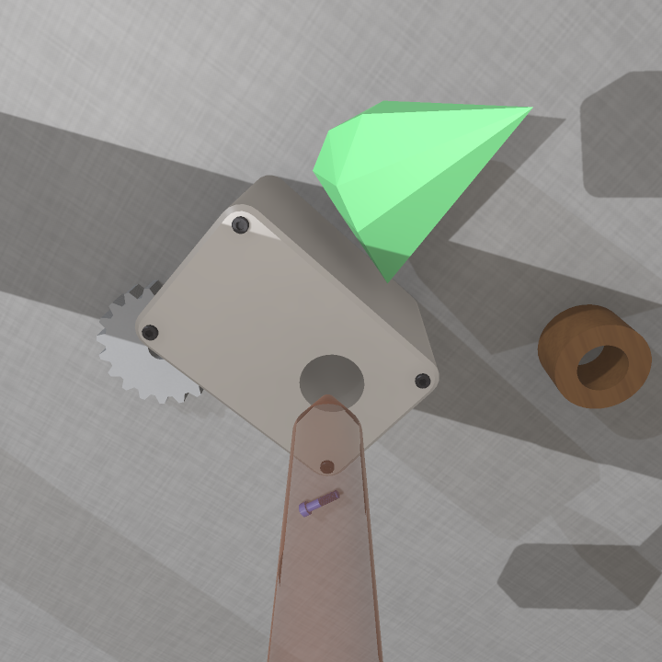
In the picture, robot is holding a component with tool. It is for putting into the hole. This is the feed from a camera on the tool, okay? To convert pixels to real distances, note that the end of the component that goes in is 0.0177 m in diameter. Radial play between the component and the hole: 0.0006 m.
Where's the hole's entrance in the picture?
[331, 383]
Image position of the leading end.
[327, 401]
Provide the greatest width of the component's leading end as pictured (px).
16 px
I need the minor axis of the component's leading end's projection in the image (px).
14 px
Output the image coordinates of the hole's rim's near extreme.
[334, 354]
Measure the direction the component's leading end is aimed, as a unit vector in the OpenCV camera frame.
[0.00, -0.40, 0.91]
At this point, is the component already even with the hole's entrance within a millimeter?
No
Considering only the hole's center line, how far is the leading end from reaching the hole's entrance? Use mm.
8.7 mm
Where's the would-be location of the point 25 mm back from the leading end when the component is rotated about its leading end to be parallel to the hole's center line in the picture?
[323, 454]
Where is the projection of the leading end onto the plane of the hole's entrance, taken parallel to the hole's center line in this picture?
[328, 386]
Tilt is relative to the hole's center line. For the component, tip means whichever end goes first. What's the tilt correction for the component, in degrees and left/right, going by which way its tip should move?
2.0° right
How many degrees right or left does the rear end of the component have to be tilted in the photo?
2.0° left.
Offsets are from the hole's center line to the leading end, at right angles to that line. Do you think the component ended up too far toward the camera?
No
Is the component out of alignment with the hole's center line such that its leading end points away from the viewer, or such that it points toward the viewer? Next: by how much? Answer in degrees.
Toward, 0.6°
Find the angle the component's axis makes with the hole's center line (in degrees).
2.1°
